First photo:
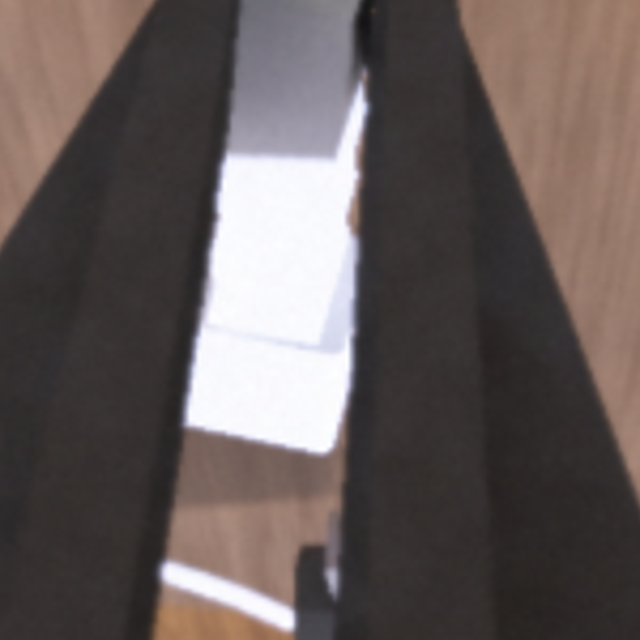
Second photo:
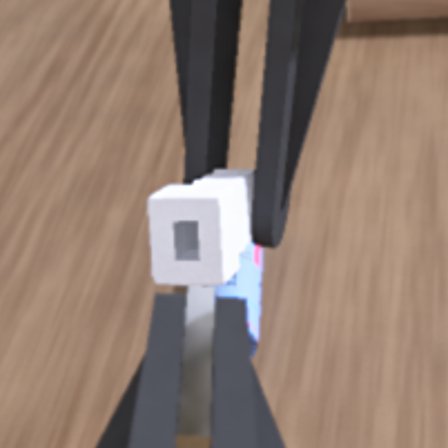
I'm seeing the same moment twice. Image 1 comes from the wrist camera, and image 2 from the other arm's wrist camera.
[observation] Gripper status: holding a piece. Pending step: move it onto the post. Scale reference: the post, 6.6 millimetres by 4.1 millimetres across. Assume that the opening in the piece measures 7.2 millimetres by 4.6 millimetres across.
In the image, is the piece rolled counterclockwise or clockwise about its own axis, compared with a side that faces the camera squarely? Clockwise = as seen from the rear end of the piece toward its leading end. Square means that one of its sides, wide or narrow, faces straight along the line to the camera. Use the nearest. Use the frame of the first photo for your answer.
Clockwise

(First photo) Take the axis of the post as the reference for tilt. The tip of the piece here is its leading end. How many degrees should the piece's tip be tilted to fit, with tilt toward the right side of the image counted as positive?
17°

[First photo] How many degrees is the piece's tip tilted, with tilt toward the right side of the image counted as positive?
-17°

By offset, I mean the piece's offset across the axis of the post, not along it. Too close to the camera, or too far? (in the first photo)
Too far.

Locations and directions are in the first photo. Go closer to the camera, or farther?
Closer.

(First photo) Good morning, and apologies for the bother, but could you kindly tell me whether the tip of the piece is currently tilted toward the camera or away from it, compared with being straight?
Toward

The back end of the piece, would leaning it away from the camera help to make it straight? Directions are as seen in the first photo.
No

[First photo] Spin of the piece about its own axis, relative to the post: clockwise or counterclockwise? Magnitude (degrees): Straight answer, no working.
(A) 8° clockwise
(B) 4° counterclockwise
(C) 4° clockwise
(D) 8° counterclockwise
A

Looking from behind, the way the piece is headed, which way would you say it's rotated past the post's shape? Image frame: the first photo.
Clockwise.

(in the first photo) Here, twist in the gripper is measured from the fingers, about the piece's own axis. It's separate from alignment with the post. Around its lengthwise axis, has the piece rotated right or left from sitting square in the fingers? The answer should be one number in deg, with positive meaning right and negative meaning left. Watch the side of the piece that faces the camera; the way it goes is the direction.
-8
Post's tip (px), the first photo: (348,539)
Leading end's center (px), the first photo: (268,377)
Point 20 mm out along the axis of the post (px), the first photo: (312,407)
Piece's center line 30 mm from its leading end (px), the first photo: (299,87)
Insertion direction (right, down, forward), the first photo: [0.20, 0.73, 0.66]
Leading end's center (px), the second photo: (186,241)
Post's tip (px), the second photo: (200,304)
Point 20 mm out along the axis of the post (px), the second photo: (203,252)
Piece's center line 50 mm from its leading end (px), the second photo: (248,193)
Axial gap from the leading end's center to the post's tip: 24.4 mm
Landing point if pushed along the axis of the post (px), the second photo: (180,303)
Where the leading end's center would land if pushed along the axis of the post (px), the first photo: (315,540)

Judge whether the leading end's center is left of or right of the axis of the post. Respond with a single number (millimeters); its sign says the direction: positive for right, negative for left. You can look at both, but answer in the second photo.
-3.1

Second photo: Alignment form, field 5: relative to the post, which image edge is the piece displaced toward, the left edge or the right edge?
Left edge
